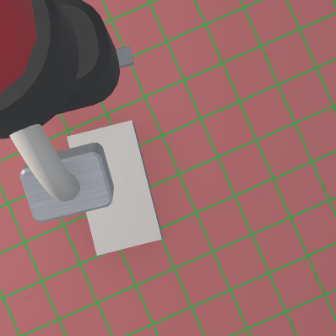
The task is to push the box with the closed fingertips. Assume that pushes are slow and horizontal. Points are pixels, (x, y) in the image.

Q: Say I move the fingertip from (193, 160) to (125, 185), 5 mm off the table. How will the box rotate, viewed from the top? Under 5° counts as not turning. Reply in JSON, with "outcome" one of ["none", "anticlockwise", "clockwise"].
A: {"outcome": "none"}
